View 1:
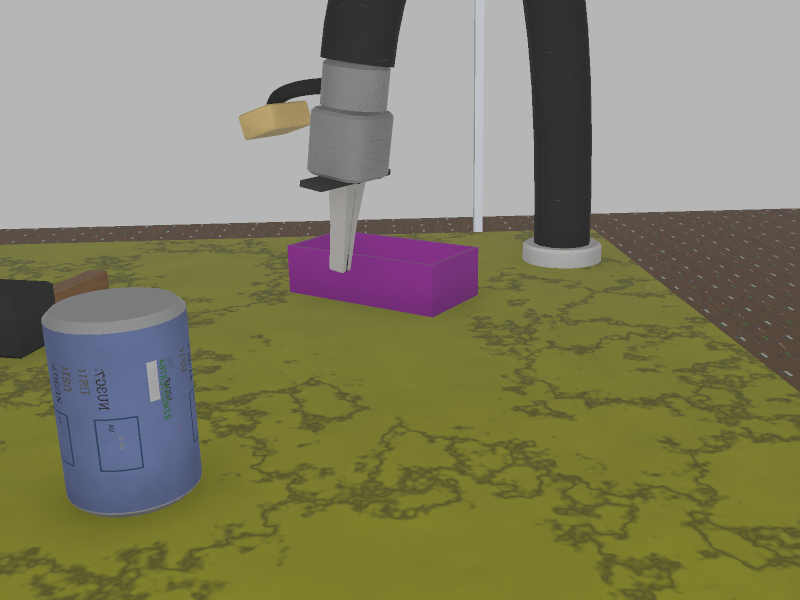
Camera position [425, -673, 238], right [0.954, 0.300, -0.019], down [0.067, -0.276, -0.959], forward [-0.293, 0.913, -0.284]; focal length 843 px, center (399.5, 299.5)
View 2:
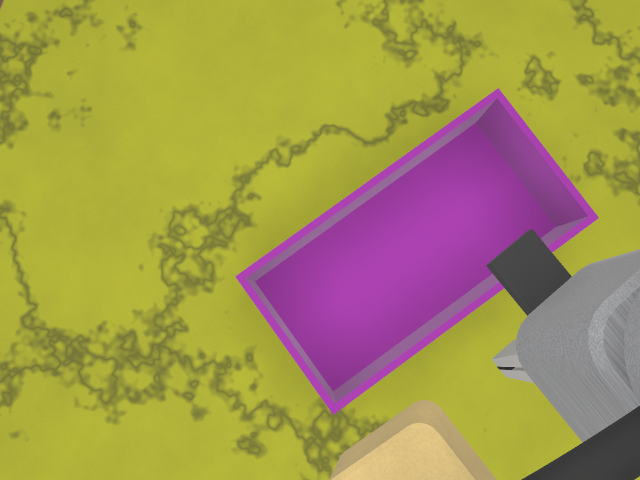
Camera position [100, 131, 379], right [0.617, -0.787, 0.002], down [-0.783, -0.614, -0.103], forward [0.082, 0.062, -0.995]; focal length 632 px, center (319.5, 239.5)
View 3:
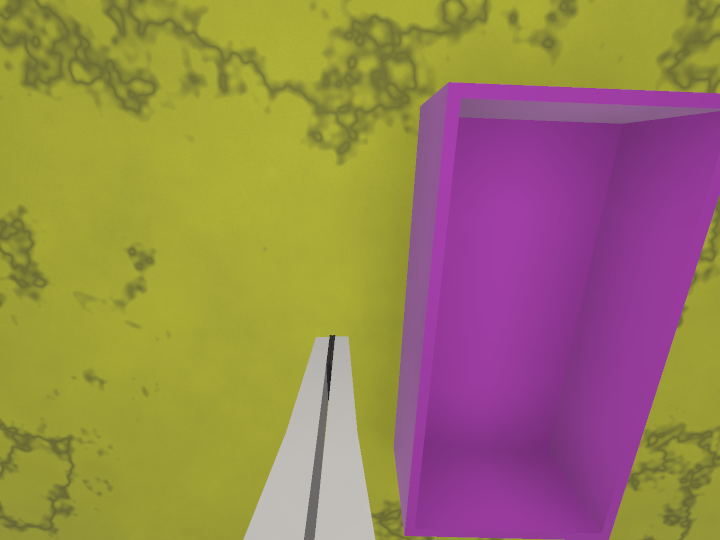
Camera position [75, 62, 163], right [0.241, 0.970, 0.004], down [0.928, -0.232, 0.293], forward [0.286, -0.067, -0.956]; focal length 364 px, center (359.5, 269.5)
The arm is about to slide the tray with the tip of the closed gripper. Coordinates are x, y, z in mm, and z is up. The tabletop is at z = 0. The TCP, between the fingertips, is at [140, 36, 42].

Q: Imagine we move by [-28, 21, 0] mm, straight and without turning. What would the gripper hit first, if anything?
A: Nothing
